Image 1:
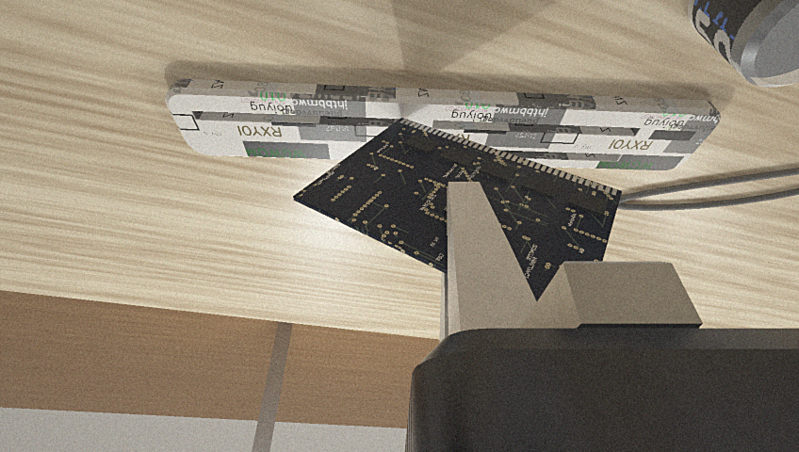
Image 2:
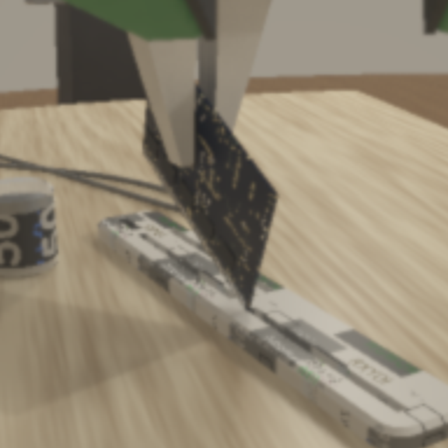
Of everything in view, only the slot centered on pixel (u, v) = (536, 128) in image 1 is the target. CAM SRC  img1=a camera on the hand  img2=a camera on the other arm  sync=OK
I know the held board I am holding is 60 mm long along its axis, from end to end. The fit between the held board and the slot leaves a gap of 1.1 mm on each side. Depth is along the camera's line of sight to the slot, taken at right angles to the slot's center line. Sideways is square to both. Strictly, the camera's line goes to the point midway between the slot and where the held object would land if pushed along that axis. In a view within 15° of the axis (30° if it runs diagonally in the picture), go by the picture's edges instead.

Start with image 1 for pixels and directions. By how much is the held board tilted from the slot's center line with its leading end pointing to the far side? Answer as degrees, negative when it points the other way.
25
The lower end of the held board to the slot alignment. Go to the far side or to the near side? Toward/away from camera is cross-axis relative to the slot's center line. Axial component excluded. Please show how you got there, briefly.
Image 1: leading end at [499, 151], slot at [536, 128]
Image 2: leading end at [192, 226], slot at [183, 262]
Let g be the gap along the axis, d the offset away from image 1's camera, and s the offset to the right in image 1
s ≈ -14.7 mm
In image 1 it looks 2.8 mm out along the axis: 0.67 g + 0.74 d + 0.05 s = 2.8
In image 2 it looks 12.8 mm out along the axis: 0.94 g + 0.28 d + 0.2 s = 12.8
Solving: g = 21.0 mm, d = -14.2 mm
So: Far side
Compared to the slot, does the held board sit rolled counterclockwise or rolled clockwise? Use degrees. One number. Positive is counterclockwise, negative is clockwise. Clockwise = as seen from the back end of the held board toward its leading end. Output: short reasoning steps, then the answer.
Across its leading end, its midline runs from [405, 120] to [615, 190]
Matched to the slot, that would run from [406, 116] to [612, 194]
So it's rolled about 3° counterclockwise
So: 3
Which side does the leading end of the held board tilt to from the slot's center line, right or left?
Right
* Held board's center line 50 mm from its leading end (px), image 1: [432, 234]
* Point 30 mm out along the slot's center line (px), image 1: [555, 183]
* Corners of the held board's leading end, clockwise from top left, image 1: [405, 118], [616, 188], [613, 192], [405, 122]
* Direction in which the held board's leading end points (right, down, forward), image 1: [0.52, -0.56, 0.64]
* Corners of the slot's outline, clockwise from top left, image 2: [137, 234], [145, 233], [239, 296], [230, 298]
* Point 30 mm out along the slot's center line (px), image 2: [181, 188]
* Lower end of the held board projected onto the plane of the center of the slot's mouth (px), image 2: [193, 281]
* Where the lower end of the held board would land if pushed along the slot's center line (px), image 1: [490, 114]
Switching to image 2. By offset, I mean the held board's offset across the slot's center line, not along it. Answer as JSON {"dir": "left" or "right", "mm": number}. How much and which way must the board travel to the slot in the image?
{"dir": "left", "mm": 3.7}
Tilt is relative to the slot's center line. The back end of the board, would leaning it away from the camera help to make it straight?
Yes
